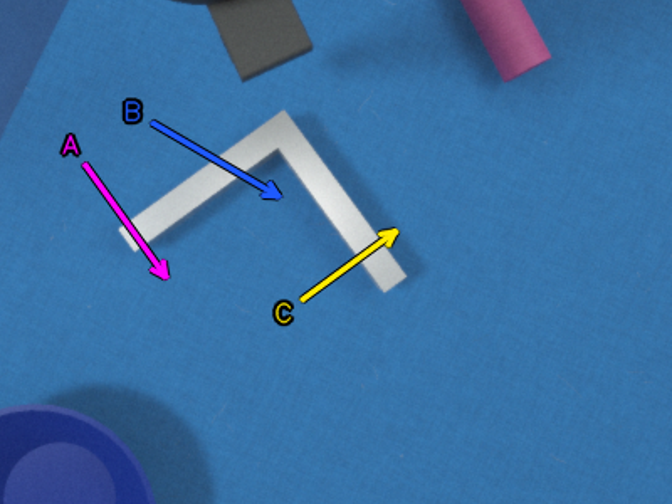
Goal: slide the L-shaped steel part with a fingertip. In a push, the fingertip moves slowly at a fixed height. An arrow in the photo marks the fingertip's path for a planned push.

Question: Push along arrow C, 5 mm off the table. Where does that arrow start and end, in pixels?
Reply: From (302, 299) to (395, 231)

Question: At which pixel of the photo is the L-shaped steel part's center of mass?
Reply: (272, 196)

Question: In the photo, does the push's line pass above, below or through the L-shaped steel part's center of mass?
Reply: Below it

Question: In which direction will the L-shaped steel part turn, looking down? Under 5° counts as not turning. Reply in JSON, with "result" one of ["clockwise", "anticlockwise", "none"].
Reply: {"result": "anticlockwise"}
